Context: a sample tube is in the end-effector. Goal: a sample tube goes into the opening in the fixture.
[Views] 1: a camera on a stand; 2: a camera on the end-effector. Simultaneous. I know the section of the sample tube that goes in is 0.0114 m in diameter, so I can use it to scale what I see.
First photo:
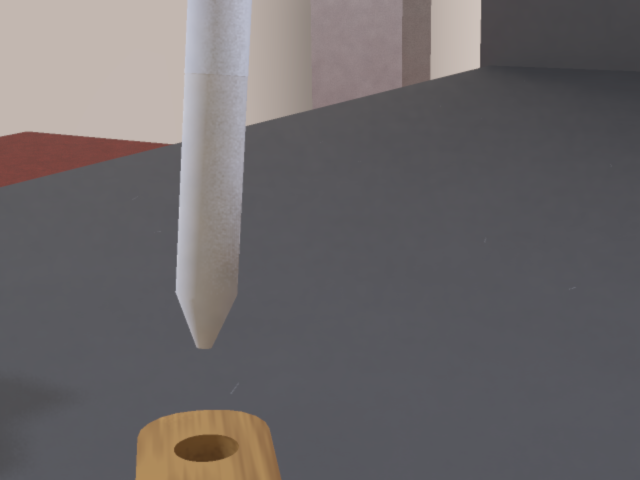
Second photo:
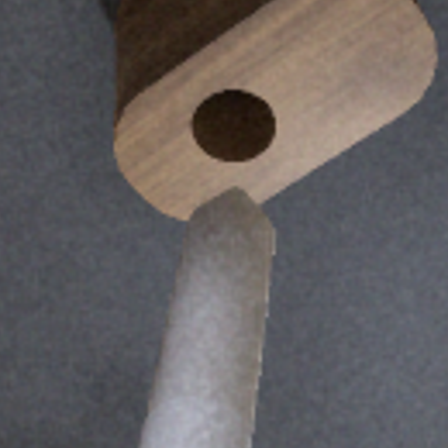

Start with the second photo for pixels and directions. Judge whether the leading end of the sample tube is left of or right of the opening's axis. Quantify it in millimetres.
left, 1.0 mm
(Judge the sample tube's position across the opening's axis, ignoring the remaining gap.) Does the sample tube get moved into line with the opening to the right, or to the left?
right
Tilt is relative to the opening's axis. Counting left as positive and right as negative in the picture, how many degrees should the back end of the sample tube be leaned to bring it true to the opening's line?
-8°
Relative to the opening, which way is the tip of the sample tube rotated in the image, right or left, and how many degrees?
Right, 8 degrees
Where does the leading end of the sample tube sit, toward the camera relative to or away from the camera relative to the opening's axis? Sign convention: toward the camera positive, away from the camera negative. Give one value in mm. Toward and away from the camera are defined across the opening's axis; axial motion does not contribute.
-0.1
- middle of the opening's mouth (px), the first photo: (206, 447)
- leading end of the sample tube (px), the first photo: (204, 347)
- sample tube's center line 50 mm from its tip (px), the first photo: (216, 77)
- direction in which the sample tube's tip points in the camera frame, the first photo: [-0.06, 0.99, 0.13]
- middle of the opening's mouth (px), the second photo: (233, 126)
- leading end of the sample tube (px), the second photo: (236, 195)
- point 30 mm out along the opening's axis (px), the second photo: (248, 233)
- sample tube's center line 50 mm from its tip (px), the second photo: (197, 435)
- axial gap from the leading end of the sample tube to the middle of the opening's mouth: 19.9 mm
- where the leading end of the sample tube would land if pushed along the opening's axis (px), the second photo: (227, 128)
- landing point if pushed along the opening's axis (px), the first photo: (208, 445)
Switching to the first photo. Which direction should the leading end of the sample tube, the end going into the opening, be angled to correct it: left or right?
right
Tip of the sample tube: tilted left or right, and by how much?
Left by 5°
